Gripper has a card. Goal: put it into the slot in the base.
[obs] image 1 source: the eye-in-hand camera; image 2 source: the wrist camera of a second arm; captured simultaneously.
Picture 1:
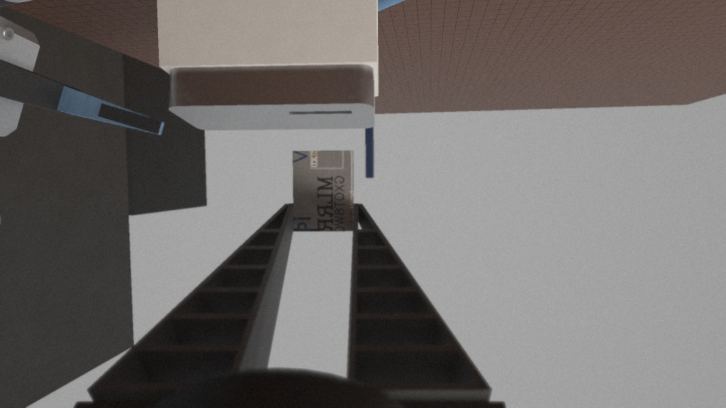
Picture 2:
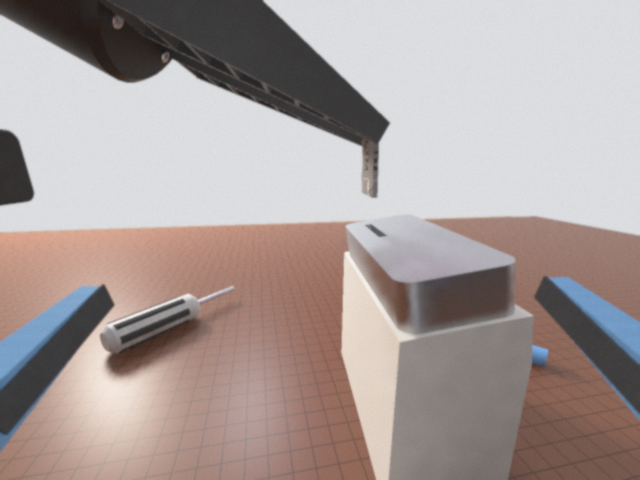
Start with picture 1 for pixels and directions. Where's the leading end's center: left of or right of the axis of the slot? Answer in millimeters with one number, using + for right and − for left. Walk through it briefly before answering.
Leading end at (323, 150), slot at (320, 112)
Gap along the axis ≈ 15.8 mm
Pushed straight in, it lands at (323, 112)
Its miss has a component of 3.3 px right
Scale that way ≈ 2.51 px/mm
Offset = 3.3 / 2.51 = 1.3 mm
=> +1.3
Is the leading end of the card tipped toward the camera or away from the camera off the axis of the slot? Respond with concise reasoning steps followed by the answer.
If it were straight, the card would be seen about 77° from end-on
It's seen about 85° from end-on
Its tail end leans 85 - 77 = 8° away from the camera, so its leading end points toward the camera
=> toward
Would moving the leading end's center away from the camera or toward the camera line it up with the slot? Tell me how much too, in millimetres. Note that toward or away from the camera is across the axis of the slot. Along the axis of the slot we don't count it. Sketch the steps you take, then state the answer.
Picture 1: leading end at (323, 150), slot at (320, 112)
Picture 2: leading end at (368, 195), slot at (374, 230)
Let g be the gap along the axis, d the offset away from picture 1's camera, and s the offset to the right in picture 1
s ≈ 1.3 mm
In picture 1 it looks 14.8 mm out along the axis: 0.95 g + 0.3 d = 14.8
In picture 2 it looks -1.0 mm across the axis (right is positive): 0.99 d - 0.1 s = -1.0
Solving: g = 15.9 mm, d = -0.9 mm
=> away, 0.9 mm
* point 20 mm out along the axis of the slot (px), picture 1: (319, 161)
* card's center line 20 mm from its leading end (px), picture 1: (323, 201)
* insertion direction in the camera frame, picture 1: [0.00, -0.99, 0.10]
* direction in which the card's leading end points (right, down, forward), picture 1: [-0.01, -1.00, -0.03]
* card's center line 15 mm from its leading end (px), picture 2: (369, 159)
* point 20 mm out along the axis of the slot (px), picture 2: (370, 185)
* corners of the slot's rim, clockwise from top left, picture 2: (364, 225), (371, 223), (387, 235), (379, 237)
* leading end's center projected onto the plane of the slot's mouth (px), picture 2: (372, 229)
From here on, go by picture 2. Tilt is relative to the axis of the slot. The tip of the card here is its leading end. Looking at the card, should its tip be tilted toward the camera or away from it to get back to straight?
away
